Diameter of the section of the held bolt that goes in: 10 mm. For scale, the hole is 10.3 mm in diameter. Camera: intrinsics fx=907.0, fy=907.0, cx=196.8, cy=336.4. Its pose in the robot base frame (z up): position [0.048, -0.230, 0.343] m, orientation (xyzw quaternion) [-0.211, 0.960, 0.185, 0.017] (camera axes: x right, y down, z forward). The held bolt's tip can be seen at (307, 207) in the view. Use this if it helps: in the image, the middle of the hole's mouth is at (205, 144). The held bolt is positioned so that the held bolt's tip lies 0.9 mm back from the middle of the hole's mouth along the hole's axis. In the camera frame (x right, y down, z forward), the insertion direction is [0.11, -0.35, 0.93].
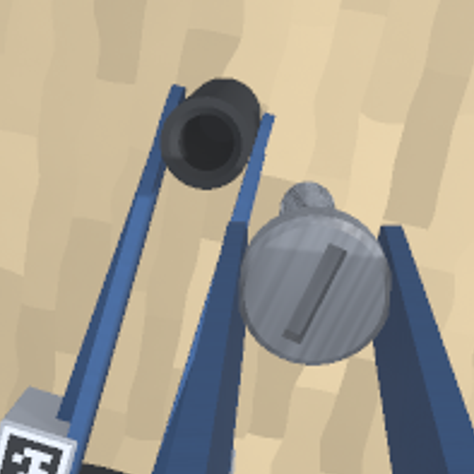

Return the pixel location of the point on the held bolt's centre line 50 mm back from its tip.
(312, 276)

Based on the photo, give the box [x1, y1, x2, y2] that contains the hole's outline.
[177, 115, 233, 172]

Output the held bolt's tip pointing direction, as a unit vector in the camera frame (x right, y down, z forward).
[0.10, -0.31, 0.94]

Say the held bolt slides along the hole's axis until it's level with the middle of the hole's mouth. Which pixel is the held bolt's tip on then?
(307, 206)

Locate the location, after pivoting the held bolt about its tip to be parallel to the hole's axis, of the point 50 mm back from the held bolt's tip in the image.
(307, 291)

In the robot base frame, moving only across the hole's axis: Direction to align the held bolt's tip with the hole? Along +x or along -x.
+x

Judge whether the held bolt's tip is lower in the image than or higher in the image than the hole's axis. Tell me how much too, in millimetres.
lower, 11.1 mm

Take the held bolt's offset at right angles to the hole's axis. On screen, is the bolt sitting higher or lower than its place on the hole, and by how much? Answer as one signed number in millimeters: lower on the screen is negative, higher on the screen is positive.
-11.1 mm

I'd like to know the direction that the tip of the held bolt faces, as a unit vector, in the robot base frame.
[-0.01, 0.04, -1.00]

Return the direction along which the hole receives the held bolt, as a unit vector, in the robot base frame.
[0.00, -0.01, -1.00]

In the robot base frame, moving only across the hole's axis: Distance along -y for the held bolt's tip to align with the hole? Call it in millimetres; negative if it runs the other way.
2.6

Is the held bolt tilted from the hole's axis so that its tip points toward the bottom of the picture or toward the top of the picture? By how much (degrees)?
down, 2.4°

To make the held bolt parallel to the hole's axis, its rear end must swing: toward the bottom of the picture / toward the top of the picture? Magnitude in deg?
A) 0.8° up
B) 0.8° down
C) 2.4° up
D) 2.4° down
D

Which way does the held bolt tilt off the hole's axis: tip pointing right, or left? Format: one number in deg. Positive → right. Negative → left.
-0.7

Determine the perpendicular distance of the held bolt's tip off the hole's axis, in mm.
21.8 mm

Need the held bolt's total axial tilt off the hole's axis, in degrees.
2.6°
